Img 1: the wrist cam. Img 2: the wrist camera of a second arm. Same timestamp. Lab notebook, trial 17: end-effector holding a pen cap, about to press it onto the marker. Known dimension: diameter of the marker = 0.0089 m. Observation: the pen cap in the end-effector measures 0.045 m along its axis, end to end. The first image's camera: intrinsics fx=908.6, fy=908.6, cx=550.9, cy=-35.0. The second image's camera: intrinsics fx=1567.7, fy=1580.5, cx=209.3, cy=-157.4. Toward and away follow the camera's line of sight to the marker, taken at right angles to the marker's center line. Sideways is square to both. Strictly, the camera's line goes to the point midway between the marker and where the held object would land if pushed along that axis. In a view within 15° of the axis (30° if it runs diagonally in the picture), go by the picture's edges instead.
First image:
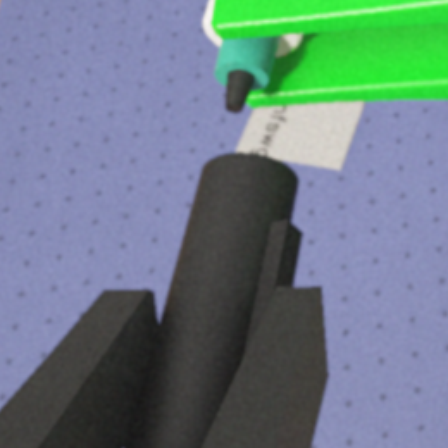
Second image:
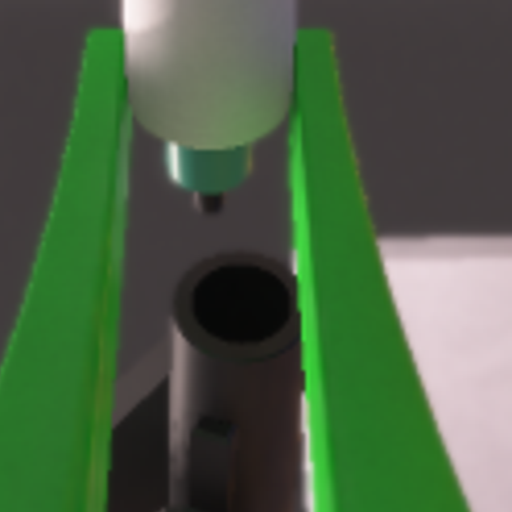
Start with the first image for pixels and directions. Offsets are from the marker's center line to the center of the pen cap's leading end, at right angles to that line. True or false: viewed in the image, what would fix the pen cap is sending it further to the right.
False

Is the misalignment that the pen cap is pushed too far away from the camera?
Yes

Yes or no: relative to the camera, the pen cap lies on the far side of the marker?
Yes

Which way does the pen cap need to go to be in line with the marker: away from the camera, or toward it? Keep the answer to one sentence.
It needs to go toward the camera.
